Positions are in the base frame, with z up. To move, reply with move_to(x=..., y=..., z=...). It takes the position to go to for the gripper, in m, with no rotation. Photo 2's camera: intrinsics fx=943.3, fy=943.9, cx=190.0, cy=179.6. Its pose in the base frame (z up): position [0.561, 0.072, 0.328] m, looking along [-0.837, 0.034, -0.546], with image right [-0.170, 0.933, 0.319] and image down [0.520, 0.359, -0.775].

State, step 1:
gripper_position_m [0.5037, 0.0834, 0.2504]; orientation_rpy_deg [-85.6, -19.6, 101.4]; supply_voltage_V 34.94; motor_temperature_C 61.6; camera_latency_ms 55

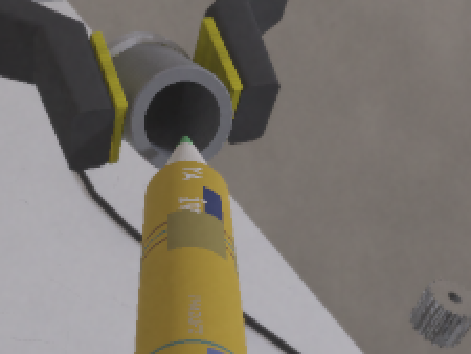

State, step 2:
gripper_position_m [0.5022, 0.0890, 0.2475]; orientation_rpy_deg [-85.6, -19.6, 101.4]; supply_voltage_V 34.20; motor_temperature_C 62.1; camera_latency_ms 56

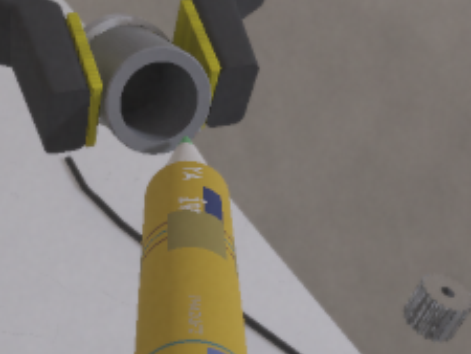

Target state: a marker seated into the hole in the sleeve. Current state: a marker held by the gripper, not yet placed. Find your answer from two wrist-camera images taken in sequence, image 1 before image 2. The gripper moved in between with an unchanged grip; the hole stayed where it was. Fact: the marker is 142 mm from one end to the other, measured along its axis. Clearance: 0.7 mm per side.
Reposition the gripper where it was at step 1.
move_to(x=0.5037, y=0.0834, z=0.2504)
